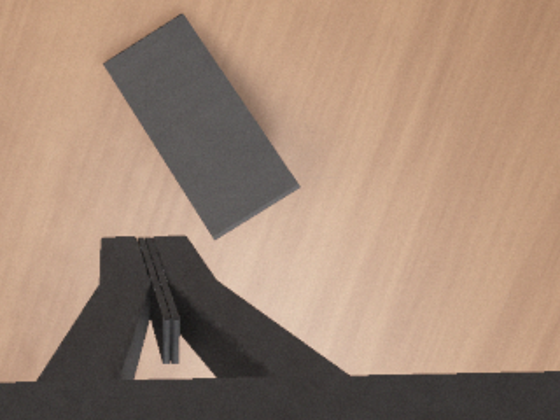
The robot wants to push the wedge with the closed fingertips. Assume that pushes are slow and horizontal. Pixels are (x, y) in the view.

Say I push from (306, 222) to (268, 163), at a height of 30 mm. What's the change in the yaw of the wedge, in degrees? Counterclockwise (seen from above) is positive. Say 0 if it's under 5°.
11
